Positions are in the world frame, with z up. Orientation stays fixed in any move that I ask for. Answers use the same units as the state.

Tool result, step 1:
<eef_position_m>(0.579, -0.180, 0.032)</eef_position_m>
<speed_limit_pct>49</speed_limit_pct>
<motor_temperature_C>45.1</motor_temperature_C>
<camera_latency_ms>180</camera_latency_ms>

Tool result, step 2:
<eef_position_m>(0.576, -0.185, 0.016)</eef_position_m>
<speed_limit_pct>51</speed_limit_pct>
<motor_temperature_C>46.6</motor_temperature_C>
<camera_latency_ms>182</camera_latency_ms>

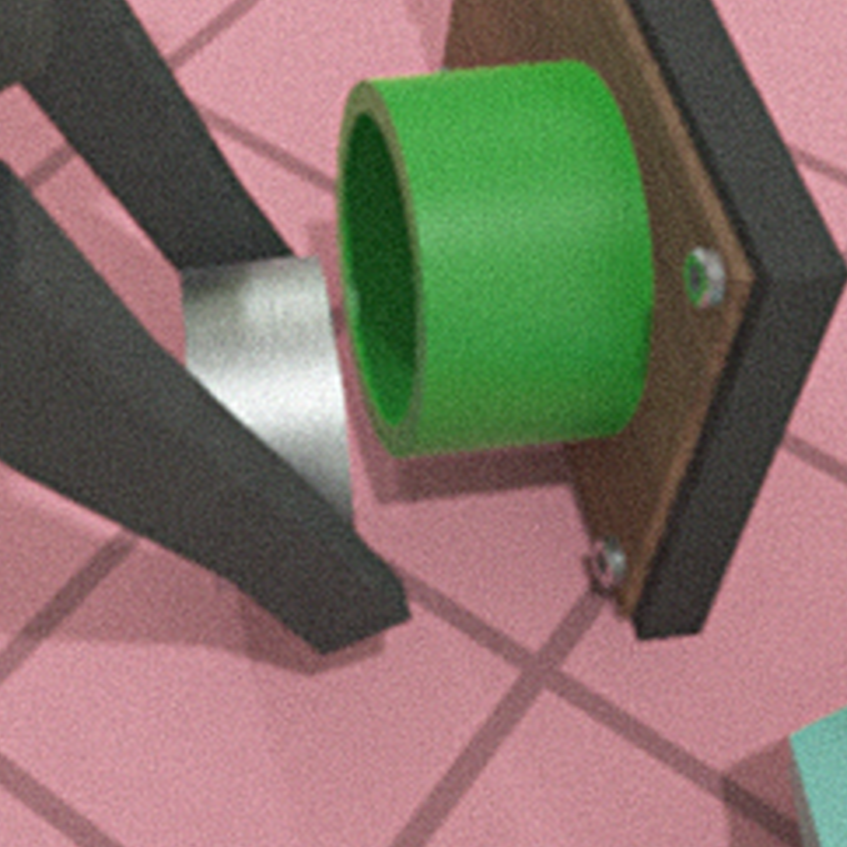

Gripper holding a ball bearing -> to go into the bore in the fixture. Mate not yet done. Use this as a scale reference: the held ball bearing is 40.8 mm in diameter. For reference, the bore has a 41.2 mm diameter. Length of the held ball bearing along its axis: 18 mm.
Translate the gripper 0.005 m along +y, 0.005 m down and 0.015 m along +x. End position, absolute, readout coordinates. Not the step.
(0.591, -0.180, 0.011)
